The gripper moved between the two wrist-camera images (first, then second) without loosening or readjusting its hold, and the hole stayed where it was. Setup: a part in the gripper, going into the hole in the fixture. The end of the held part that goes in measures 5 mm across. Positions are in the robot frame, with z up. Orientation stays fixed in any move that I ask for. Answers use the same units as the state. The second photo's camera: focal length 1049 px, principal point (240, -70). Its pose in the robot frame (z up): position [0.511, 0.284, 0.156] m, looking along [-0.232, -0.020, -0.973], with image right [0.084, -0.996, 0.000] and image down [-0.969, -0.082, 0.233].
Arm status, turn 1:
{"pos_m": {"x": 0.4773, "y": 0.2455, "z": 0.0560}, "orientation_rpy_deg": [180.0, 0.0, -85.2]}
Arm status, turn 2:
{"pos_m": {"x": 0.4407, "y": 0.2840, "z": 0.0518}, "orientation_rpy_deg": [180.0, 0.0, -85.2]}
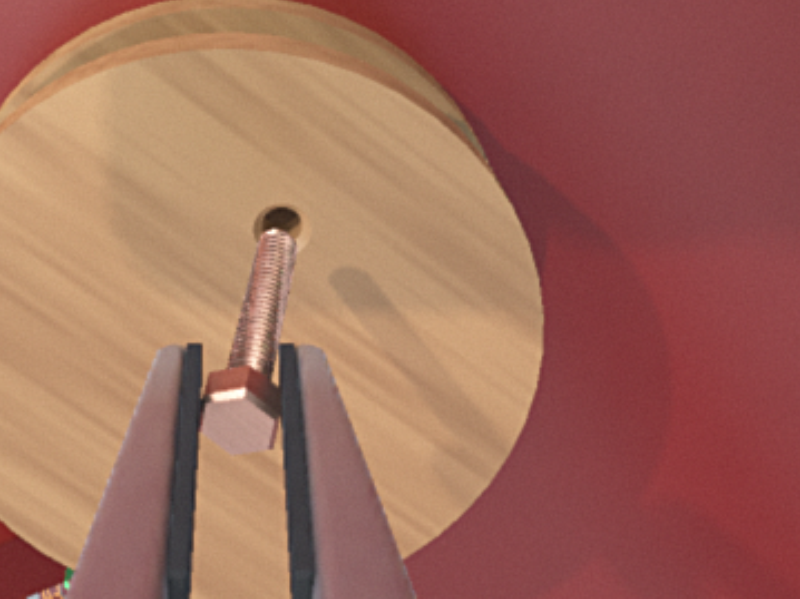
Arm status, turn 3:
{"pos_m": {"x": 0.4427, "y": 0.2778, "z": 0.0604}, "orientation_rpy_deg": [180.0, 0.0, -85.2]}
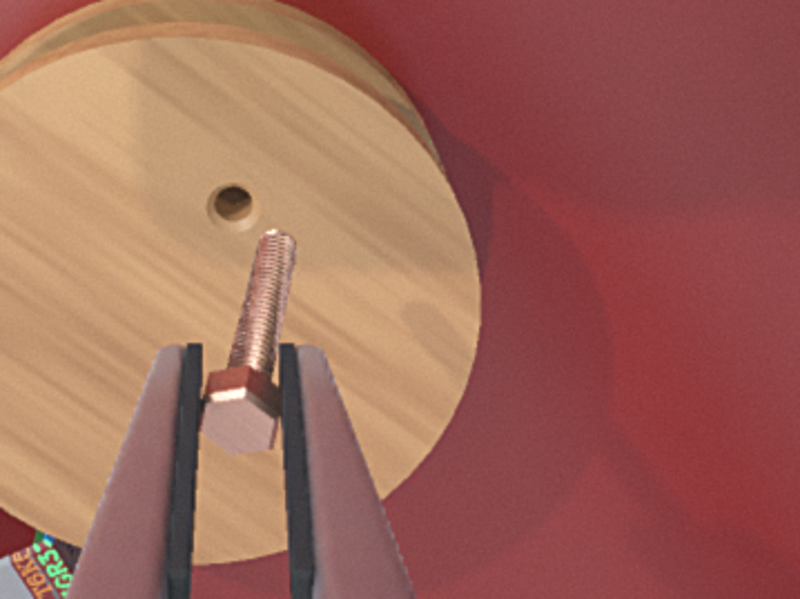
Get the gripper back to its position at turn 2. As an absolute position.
{"x": 0.4407, "y": 0.2840, "z": 0.0518}
